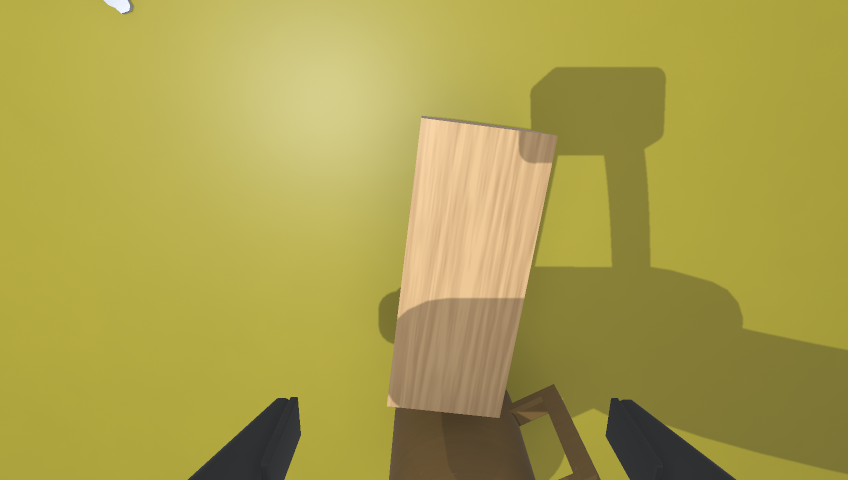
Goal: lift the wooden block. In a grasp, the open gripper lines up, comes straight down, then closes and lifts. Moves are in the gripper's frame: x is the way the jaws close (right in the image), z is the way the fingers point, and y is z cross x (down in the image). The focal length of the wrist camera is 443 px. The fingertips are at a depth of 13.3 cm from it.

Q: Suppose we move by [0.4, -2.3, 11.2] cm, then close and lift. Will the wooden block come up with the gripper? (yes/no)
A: yes

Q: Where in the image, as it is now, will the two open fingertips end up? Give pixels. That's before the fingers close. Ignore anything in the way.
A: [361, 237] and [535, 239]

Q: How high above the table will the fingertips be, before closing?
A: 0.8 cm
